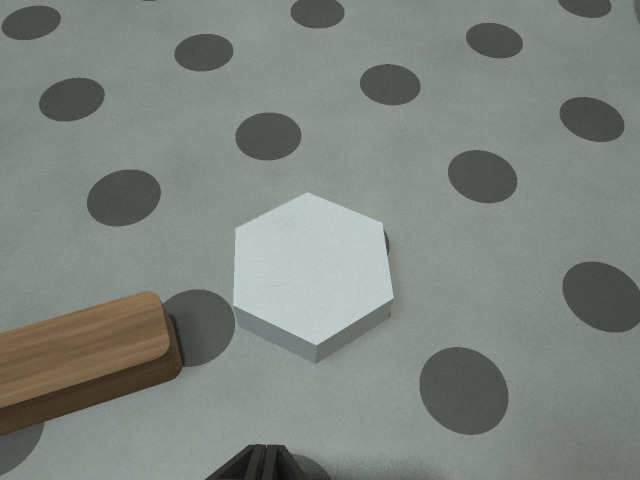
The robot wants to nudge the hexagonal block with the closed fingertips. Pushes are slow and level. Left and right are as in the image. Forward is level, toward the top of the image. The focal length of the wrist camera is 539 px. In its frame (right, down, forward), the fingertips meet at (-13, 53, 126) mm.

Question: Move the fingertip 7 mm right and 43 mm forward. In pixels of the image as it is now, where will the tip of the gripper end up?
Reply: (300, 304)

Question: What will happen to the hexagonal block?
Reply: It slides along with almost no turn.

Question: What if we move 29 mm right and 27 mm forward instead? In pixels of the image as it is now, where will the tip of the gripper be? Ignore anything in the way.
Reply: (382, 358)

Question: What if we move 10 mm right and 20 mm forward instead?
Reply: (310, 385)

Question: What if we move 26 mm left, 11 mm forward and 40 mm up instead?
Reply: (110, 363)
